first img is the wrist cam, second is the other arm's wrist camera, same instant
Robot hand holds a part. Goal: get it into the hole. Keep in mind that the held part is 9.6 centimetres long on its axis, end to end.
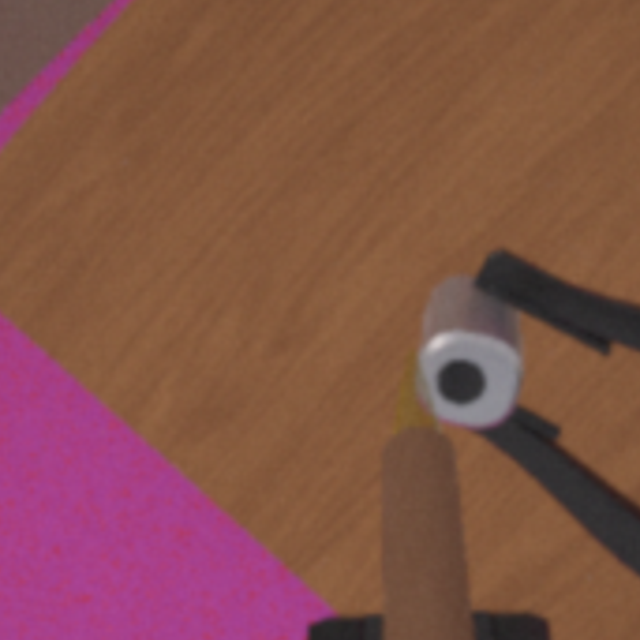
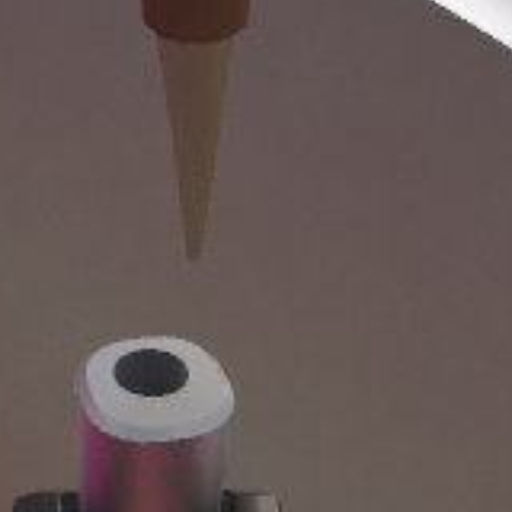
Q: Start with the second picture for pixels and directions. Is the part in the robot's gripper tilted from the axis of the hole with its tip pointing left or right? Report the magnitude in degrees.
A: right, 2.4 degrees
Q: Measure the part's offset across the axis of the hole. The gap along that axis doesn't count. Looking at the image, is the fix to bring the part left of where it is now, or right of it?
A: The fix is to bring it left.
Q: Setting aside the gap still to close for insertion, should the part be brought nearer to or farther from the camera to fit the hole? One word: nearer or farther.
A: nearer
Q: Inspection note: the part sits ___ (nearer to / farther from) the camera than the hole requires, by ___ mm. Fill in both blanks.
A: Farther from, 12.9 mm
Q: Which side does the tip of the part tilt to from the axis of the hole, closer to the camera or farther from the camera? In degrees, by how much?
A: farther, 7.2 degrees
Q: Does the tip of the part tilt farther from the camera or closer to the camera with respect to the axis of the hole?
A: farther
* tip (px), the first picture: (412, 351)
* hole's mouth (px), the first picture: (460, 382)
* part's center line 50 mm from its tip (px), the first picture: (421, 503)
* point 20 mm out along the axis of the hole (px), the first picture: (457, 425)
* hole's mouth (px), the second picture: (151, 372)
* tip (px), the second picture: (193, 257)
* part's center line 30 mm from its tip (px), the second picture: (195, 67)
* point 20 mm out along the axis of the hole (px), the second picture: (156, 247)
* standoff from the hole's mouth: 1.06 cm
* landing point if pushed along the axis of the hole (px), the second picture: (189, 318)
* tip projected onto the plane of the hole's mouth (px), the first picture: (416, 331)
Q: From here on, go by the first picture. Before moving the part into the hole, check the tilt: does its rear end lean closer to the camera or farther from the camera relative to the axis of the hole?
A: farther
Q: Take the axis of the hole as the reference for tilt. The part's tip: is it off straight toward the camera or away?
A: Toward, by 5.1°.
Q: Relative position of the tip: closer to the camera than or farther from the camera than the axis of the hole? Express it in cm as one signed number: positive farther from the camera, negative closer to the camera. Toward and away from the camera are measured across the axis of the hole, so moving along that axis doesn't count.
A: -0.97
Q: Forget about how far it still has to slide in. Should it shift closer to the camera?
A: No
